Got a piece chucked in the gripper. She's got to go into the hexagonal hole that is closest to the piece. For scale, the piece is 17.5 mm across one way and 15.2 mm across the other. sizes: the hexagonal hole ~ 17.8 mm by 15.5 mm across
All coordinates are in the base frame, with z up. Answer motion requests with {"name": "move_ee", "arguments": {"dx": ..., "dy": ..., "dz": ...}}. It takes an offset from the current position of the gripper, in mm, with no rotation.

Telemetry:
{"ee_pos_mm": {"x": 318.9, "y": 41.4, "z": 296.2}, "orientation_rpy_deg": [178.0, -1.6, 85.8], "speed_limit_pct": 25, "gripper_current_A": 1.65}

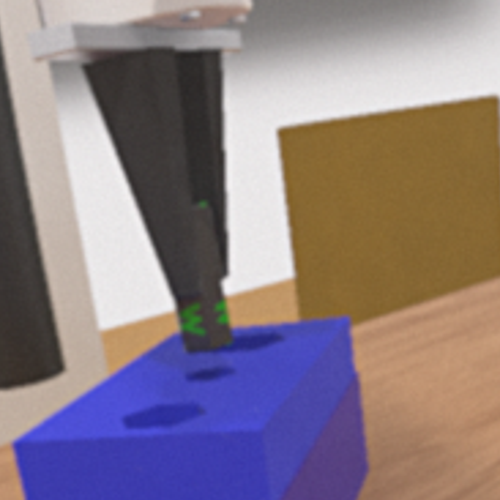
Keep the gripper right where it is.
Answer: {"name": "move_ee", "arguments": {"dx": 0.0, "dy": 0.0, "dz": 0.0}}
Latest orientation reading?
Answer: [178.0, -1.6, 85.8]
